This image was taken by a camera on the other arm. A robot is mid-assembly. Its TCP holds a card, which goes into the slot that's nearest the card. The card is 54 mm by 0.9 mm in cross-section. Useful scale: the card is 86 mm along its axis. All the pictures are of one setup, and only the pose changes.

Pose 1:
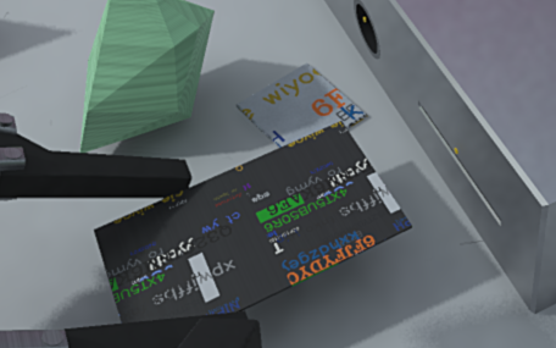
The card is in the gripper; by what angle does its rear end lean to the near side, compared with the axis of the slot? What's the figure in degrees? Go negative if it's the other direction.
-1
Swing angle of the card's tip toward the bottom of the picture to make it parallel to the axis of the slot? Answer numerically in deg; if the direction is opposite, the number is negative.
2
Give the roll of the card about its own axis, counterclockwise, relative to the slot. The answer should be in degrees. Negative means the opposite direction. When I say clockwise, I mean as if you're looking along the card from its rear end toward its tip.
5
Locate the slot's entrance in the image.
(457, 159)

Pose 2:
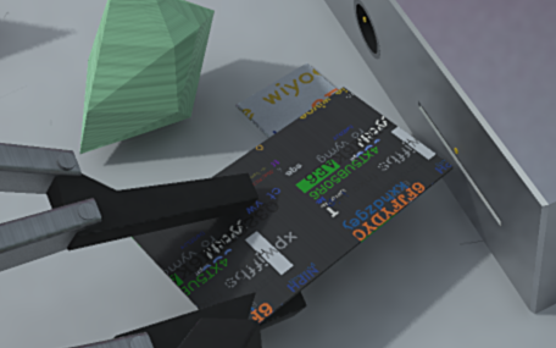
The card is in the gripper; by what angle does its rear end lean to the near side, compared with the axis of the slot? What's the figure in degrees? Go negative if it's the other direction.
11
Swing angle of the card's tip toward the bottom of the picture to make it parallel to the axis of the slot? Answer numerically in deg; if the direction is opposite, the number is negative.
14
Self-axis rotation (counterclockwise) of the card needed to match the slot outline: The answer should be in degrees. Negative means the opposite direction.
-2
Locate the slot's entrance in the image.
(457, 159)
